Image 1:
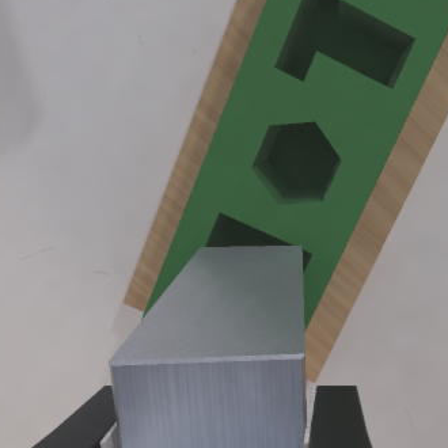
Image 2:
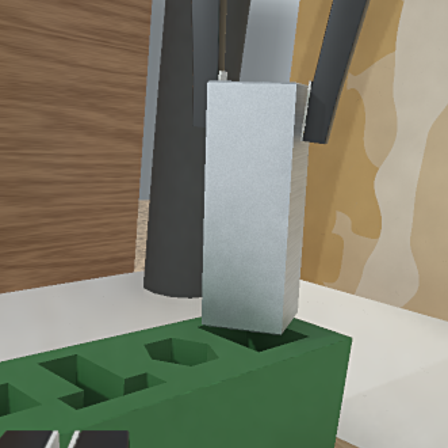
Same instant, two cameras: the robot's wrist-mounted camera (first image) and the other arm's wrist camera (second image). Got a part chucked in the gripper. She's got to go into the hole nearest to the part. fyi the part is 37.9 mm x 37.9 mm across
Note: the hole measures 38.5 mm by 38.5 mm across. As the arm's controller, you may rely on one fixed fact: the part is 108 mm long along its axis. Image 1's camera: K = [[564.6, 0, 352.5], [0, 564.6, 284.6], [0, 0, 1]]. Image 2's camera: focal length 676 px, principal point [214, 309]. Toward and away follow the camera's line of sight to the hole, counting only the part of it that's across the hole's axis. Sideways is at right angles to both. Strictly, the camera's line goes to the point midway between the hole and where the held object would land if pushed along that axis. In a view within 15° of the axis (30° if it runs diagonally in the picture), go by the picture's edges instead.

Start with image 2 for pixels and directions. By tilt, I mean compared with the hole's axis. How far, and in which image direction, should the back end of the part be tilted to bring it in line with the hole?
4° to the right
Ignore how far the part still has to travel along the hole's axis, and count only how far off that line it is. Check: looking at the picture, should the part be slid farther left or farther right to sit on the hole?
Farther right
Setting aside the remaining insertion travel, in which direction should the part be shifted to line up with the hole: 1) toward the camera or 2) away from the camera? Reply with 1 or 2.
1
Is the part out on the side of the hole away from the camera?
Yes
